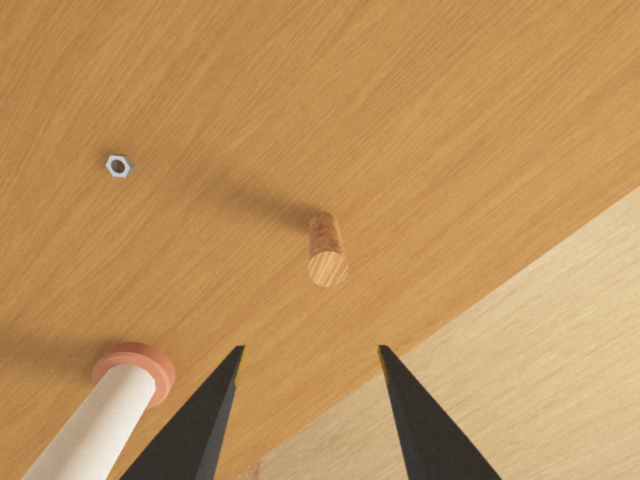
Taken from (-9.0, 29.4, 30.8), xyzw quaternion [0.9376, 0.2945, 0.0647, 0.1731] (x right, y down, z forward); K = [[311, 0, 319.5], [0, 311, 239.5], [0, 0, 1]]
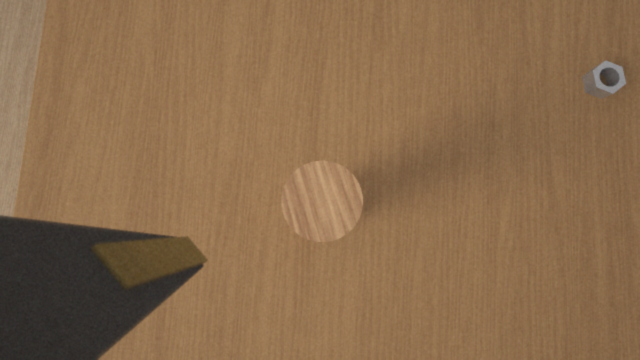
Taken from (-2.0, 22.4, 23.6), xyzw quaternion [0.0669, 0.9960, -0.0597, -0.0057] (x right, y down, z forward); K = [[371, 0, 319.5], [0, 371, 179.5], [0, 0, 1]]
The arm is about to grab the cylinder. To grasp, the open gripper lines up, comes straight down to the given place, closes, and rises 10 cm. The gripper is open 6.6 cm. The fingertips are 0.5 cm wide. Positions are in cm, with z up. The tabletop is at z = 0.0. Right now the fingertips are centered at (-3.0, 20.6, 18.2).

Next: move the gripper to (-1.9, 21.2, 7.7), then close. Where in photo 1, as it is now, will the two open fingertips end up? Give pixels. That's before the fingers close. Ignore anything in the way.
(286, 260) and (367, 260)

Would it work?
Yes

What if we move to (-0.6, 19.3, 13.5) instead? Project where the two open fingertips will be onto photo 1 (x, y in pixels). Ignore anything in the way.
(281, 328) and (379, 328)

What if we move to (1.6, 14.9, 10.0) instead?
(279, 350) and (358, 350)

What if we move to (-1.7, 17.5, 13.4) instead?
(253, 338) and (349, 338)

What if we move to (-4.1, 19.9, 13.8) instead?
(239, 298) and (344, 298)
